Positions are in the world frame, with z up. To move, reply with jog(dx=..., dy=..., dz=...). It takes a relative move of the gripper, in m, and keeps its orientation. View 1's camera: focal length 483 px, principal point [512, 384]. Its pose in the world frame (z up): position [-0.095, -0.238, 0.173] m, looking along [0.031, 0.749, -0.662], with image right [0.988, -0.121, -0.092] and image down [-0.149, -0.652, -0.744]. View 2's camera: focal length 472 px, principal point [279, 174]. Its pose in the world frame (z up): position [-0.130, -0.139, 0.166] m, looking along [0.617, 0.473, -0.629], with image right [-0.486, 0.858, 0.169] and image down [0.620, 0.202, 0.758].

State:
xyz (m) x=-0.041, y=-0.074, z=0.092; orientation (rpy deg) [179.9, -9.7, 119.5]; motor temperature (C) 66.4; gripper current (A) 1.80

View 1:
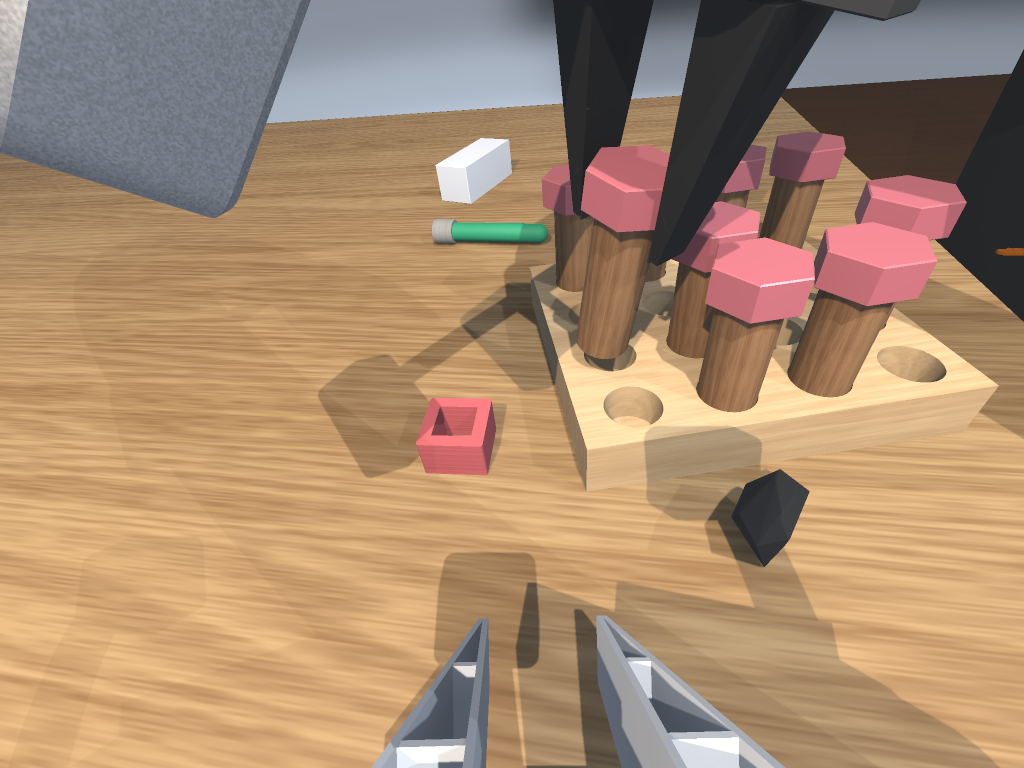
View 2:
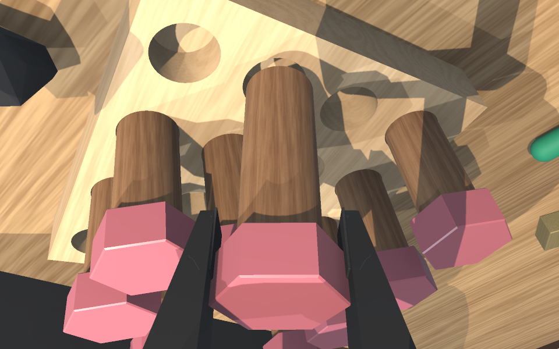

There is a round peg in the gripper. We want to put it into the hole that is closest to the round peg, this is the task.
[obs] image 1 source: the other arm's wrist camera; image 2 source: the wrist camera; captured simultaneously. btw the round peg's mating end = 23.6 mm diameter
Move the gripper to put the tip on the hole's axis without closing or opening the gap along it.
jog(dx=0.005, dy=0.003, dz=0.000)
